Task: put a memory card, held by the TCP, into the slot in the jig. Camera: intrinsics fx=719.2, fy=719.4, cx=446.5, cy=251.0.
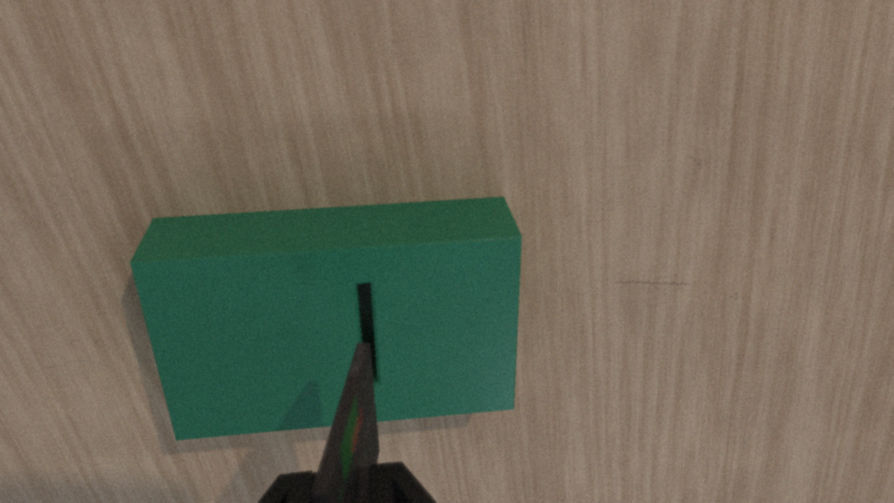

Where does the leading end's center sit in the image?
[369, 398]

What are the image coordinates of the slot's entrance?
[367, 337]

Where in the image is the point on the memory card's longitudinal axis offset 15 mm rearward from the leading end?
[352, 463]

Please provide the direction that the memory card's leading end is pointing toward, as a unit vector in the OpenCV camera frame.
[0.08, -0.49, 0.87]

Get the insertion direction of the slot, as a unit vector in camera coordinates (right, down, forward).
[-0.12, -0.48, 0.87]

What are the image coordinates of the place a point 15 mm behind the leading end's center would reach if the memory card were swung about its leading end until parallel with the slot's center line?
[371, 462]

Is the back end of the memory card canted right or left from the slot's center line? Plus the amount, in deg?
11° left

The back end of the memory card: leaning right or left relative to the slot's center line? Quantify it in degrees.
11° left

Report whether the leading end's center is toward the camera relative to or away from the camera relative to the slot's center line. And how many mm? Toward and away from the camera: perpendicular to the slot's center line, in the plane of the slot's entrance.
3 mm toward

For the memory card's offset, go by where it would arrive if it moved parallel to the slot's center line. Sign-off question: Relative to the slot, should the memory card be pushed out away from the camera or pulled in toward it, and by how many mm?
Out away from the camera, 3 mm

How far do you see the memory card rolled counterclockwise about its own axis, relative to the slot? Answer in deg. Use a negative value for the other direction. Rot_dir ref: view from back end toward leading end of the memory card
1
